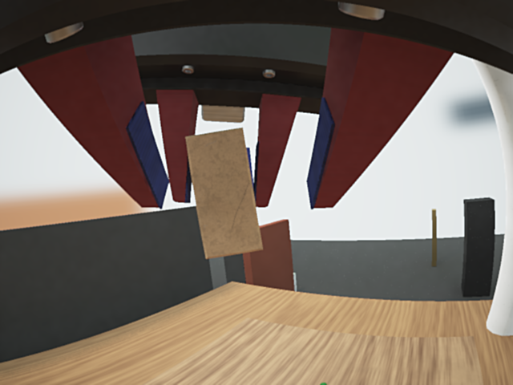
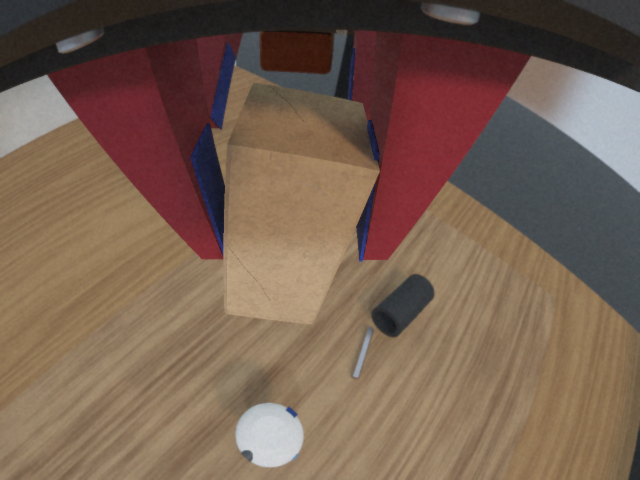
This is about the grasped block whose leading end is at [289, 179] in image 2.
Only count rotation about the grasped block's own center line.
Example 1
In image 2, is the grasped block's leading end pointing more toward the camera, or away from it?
away
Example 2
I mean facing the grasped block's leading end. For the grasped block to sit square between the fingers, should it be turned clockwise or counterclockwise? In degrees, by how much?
13 deg clockwise
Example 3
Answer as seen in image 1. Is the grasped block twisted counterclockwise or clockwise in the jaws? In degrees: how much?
13 deg counterclockwise
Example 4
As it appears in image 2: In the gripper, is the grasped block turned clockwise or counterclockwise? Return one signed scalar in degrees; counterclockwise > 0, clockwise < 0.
-13
